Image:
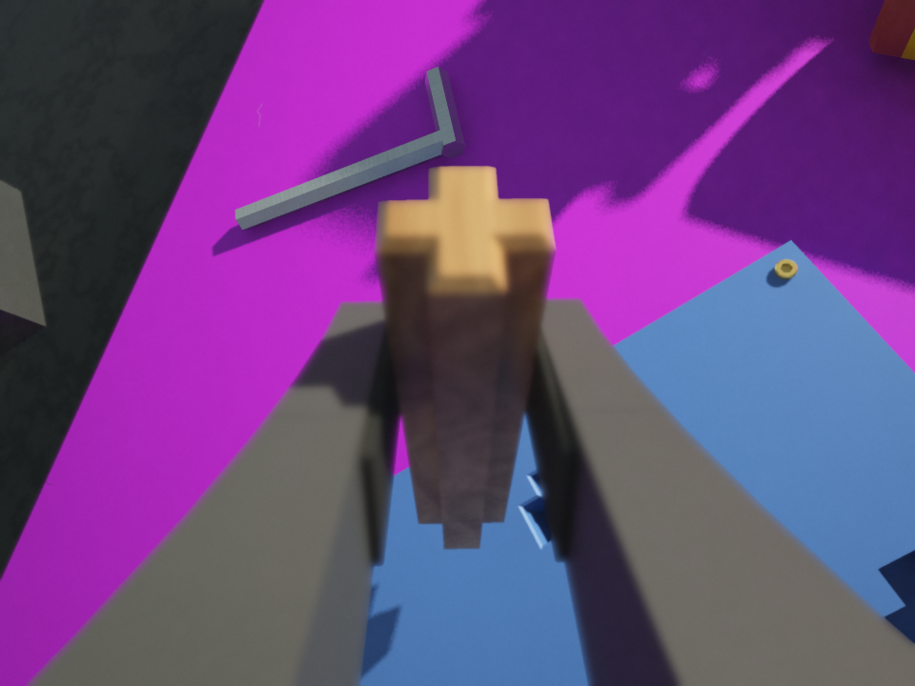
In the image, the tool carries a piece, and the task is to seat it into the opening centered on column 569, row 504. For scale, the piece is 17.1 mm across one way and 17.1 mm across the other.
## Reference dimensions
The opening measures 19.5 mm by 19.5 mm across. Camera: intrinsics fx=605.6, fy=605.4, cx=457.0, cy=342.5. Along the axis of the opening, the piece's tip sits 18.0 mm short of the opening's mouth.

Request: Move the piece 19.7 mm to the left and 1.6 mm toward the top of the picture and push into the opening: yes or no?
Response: No. That move goes the wrong way. Tilt the piece's tail end 17° to the left and 16° toward the bottom of the picture, pivoting on its leading end. Roll it 23° anticlockwise, as seen from its tail end. Shift the piece 19.7 mm to the right and 1.6 mm toward the top of the picture. Then push it straight in.
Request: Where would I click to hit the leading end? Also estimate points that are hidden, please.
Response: [460, 508]
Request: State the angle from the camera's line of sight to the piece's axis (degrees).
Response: 20
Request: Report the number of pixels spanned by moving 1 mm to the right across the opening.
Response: 4.5
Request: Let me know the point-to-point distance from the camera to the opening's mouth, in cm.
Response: 14.2 cm
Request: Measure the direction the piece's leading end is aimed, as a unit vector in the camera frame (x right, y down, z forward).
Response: [0.00, 0.57, 0.82]
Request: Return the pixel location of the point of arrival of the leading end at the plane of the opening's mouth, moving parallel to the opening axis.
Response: [484, 513]
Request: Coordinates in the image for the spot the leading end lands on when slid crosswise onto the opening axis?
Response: [556, 497]
